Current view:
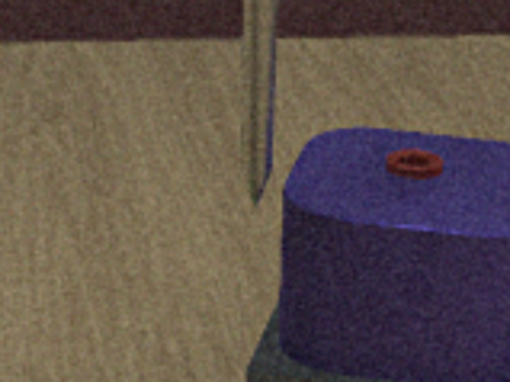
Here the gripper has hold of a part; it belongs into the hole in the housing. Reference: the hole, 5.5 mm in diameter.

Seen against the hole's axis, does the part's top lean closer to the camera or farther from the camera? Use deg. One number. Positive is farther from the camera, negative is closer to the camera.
-11.3
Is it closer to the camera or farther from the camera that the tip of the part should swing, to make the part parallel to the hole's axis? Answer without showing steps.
closer
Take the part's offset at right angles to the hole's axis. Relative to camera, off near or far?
Near
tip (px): (255, 206)
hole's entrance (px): (414, 160)
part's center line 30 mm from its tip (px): (260, 35)
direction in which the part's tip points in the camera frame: [-0.07, 0.70, 0.71]
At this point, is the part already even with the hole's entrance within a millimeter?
yes
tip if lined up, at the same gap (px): (415, 158)
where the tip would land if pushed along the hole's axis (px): (255, 207)
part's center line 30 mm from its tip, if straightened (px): (259, 19)
